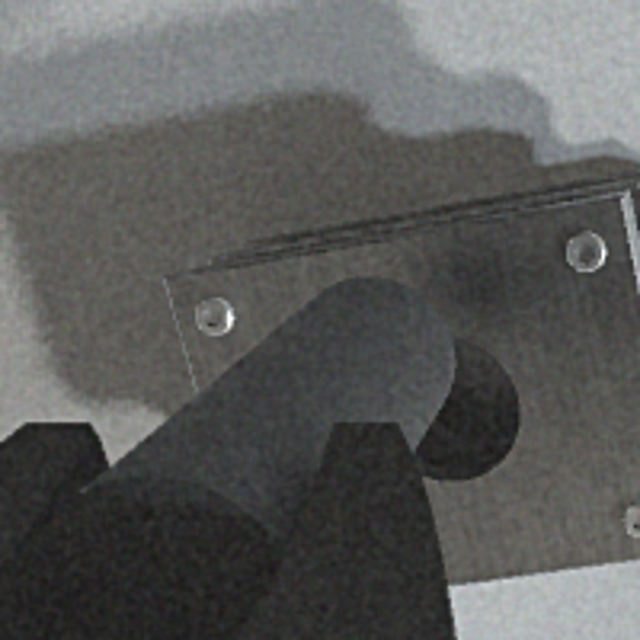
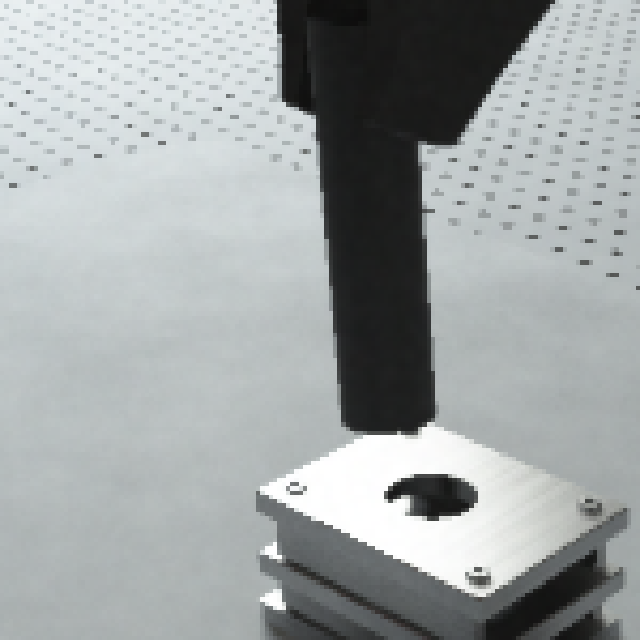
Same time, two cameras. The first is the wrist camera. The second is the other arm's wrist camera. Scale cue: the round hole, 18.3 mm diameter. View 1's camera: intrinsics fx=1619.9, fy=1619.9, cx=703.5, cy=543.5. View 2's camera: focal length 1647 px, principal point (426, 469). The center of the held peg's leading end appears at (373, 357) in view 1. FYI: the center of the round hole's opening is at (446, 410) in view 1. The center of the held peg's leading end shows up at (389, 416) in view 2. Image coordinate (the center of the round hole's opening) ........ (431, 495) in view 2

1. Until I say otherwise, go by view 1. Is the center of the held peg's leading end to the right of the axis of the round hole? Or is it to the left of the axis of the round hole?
left
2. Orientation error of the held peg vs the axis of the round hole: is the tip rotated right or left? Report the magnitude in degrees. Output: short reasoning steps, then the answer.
Tip at (373, 357)
50 mm back along its center line: (249, 502)
If it were straight, that would be at (181, 502)
The difference has a component of 67.5 px right
At about 12.39 px/mm, that's 67.5 / 12.39 = 5.4 mm
Its tail end leans asin(5.4 / 50) = 6° that way, so its tip points left
Answer: 6° left
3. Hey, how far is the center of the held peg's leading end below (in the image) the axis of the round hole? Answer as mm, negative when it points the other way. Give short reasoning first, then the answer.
Tip at (373, 357), round hole at (446, 410)
Gap along the axis ≈ 21.3 mm
Pushed straight in, it lands at (427, 317)
Its miss has a component of 92.1 px toward the top of the picture
Scale that way ≈ 8.16 px/mm
Offset = 92.1 / 8.16 = 11.3 mm
Answer: -11.3
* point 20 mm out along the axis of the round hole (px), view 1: (399, 456)
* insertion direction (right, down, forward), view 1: [0.11, -0.33, 0.94]
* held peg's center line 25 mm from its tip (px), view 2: (379, 285)
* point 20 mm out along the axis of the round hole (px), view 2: (432, 403)
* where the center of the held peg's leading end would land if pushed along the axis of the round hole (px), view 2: (389, 517)
